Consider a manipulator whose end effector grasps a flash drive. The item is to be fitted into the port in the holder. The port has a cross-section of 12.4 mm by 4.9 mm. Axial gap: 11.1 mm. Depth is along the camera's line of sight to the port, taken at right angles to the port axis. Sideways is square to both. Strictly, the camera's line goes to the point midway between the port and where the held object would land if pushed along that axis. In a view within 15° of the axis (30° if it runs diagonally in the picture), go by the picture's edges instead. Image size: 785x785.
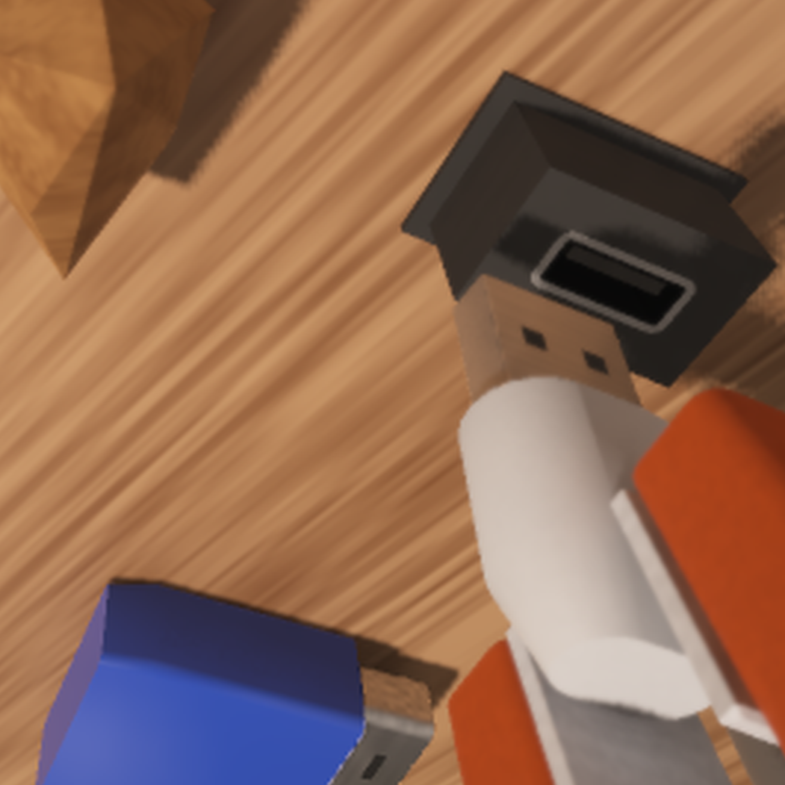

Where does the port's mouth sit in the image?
[612, 283]
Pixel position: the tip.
[531, 316]
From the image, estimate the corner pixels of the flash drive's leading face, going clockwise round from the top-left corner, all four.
[482, 271], [613, 323], [579, 358], [450, 308]
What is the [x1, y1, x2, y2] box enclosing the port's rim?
[537, 237, 688, 327]
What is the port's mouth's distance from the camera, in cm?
10.9 cm
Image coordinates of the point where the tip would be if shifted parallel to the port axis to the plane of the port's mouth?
[499, 239]
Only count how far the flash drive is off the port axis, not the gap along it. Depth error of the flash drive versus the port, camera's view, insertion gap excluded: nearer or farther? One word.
nearer
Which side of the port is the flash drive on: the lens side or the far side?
the lens side
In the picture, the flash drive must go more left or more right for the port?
More right
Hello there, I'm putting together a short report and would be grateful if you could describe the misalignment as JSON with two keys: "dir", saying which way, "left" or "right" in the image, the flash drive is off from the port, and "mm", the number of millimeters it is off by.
{"dir": "left", "mm": 7.1}
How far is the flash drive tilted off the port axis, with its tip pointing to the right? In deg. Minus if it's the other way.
5.2
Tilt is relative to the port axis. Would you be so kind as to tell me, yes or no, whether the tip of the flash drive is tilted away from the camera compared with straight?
No
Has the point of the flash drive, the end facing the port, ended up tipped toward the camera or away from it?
Toward the camera
